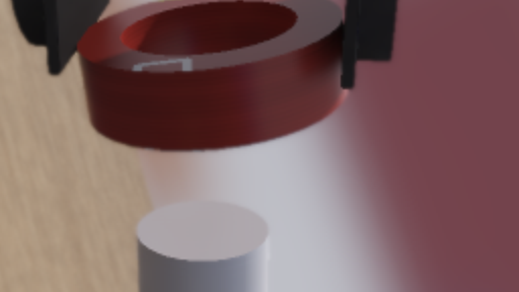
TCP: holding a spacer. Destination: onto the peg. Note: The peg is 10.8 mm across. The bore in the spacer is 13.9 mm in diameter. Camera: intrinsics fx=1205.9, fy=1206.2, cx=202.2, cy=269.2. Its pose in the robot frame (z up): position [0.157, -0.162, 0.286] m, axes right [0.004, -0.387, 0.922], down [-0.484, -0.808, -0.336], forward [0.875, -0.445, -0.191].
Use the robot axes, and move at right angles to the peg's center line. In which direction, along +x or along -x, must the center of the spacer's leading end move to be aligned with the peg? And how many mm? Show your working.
Move right ≈ -1.2 mm, along [0.00, -0.39, 0.92]
Move farther from the camera ≈ -4.4 mm, along [1.00, 0.00, 0.00]
x: -1.2 × 0.0 + -4.4 × 1.0 = -4.4 mm
Answer: -x, 4.4 mm
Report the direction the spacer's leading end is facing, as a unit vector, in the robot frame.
[-0.02, -0.96, -0.28]
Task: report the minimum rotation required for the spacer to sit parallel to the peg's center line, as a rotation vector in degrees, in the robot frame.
[7, 0, 1]
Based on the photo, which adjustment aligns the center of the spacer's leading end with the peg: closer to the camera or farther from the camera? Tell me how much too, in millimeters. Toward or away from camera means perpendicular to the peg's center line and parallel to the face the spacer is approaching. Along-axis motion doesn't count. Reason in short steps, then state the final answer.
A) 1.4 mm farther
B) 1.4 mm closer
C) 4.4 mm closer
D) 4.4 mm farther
Leading end at x=217, y=102, peg at x=202, y=229
Gap along the axis ≈ 9.2 mm
Pushed straight on, it lands at x=217, y=205
Its miss has a component of 23.7 px farther from the camera
Scale that way ≈ 5.38 px/mm
Offset = 23.7 / 5.38 = 4.4 mm
Answer: C
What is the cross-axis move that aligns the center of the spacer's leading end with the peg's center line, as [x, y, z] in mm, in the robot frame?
[-4.4, 0.5, -1.1]
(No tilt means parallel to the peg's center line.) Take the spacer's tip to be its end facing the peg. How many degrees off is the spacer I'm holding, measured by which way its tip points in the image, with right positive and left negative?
7°
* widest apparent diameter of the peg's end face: 132 px
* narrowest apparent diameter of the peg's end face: 60 px
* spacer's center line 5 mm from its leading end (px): x=210, y=42
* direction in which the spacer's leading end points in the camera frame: [0.12, 0.88, 0.46]
